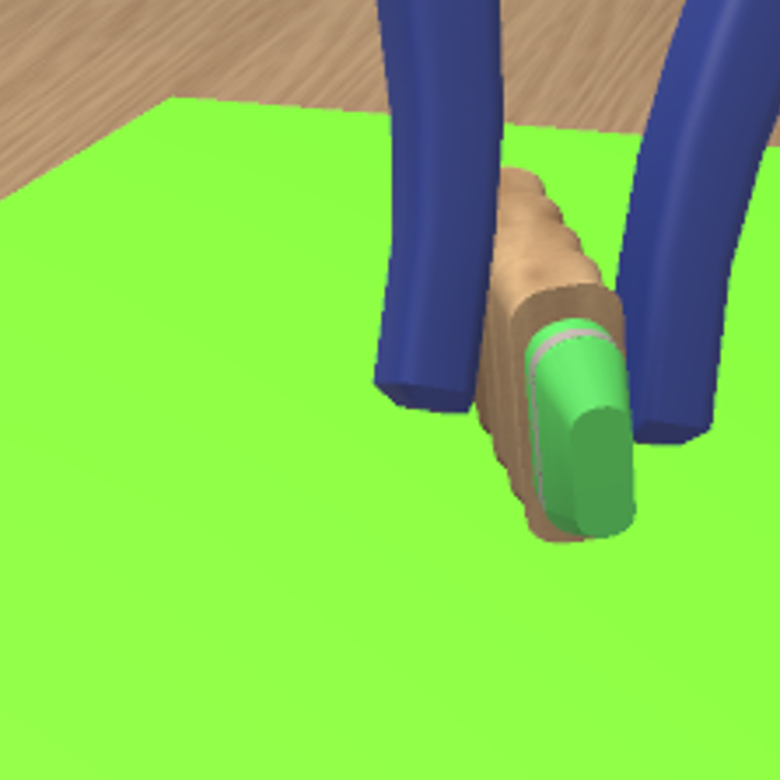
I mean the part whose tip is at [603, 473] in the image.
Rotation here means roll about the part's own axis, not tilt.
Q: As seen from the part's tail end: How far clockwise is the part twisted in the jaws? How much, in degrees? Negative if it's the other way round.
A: 21
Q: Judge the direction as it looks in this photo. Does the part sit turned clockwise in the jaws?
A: no
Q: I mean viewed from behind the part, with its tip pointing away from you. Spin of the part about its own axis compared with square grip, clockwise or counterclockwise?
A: clockwise
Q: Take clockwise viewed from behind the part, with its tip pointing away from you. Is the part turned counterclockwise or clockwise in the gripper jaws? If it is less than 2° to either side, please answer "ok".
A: clockwise
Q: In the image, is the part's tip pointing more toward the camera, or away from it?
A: toward
